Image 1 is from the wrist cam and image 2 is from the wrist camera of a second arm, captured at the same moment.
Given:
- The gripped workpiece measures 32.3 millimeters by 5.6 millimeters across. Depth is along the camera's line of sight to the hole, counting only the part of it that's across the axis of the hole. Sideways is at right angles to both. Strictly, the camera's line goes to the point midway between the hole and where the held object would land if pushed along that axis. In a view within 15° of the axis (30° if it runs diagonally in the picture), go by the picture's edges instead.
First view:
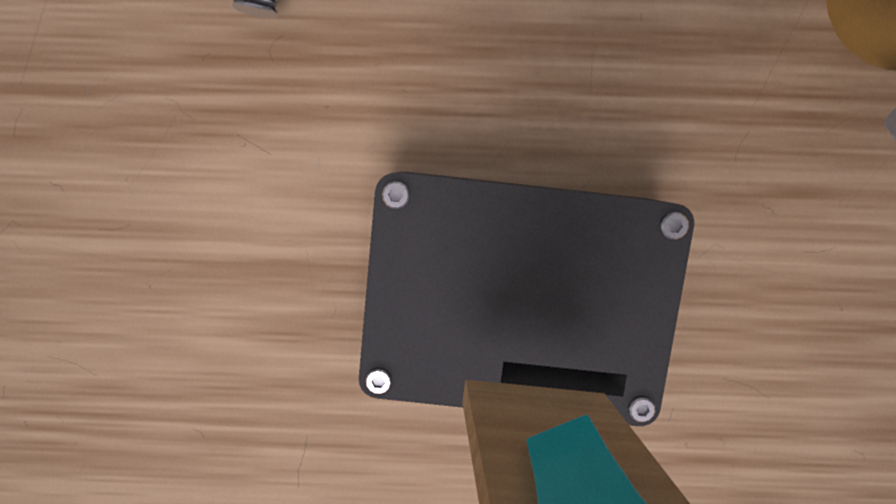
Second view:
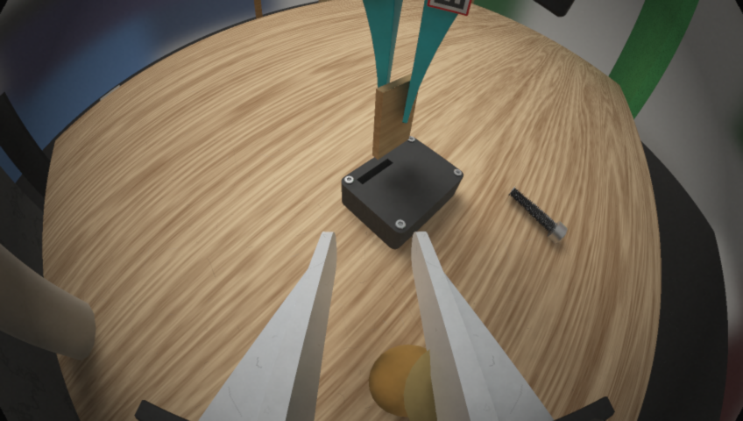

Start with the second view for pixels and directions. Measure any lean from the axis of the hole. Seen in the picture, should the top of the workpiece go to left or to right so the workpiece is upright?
right

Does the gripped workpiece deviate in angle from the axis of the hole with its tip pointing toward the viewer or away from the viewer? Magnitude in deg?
3° away

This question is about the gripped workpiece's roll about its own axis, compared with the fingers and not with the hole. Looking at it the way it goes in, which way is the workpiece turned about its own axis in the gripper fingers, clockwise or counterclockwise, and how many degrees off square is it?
31° clockwise

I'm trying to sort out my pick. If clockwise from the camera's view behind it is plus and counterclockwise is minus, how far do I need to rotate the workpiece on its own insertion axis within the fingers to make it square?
-31°

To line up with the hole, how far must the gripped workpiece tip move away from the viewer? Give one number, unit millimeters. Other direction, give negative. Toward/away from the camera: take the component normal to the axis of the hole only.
-7.5
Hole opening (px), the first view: (563, 379)
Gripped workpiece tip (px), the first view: (533, 397)
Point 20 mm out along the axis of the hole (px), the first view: (581, 413)
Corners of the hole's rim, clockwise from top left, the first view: (503, 361), (627, 374), (623, 397), (500, 383)
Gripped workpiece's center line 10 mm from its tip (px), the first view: (543, 418)
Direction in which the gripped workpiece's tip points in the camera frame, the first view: [-0.05, -0.17, 0.98]
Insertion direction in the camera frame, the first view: [0.01, -0.16, 0.99]
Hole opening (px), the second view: (375, 170)
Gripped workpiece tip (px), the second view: (391, 146)
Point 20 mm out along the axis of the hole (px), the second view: (378, 151)
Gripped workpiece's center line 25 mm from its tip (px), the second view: (394, 119)
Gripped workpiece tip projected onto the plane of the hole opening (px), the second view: (387, 165)
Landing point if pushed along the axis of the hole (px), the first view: (522, 366)
